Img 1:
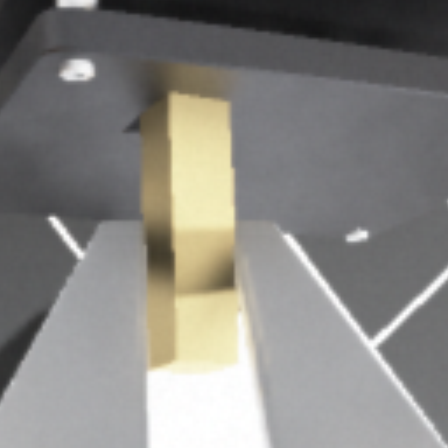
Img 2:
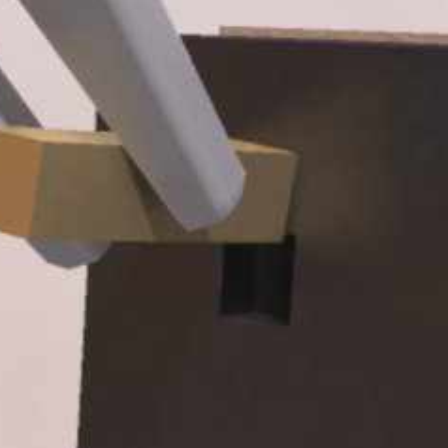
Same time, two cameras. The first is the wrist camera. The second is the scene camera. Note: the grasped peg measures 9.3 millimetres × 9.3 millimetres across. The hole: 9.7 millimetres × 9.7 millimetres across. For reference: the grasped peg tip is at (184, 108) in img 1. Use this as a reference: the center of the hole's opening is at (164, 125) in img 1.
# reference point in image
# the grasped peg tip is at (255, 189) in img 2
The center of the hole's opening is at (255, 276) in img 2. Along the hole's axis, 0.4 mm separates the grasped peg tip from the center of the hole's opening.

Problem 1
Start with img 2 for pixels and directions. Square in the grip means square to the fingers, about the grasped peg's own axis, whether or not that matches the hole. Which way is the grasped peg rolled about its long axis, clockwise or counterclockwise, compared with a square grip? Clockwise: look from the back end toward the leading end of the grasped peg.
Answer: Clockwise

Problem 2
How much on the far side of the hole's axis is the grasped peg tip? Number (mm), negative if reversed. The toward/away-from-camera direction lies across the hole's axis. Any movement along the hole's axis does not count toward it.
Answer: -0.8

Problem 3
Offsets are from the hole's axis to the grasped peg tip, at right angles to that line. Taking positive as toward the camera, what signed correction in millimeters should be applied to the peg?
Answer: -0.8 mm

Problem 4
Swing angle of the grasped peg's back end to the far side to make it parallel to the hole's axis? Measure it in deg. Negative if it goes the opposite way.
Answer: 0.3

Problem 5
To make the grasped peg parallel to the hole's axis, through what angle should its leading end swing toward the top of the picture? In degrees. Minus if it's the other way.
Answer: 2.3

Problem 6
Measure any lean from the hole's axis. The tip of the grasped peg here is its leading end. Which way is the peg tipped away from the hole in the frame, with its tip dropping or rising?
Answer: dropping

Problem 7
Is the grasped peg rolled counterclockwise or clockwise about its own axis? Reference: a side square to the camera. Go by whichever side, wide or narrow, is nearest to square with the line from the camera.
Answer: Clockwise

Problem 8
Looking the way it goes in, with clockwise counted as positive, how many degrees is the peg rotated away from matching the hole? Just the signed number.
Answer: +5.7

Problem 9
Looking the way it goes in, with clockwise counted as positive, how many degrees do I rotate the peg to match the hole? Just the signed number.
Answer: -5.7
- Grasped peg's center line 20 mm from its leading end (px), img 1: (188, 244)
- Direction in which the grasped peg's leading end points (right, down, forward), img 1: [-0.03, -0.95, 0.32]
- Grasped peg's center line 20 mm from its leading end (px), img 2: (126, 185)
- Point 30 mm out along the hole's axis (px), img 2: (55, 290)
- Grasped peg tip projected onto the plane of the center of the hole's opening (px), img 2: (257, 189)
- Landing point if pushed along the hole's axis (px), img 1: (184, 105)

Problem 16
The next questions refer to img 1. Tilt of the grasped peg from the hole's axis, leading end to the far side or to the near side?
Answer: Far side
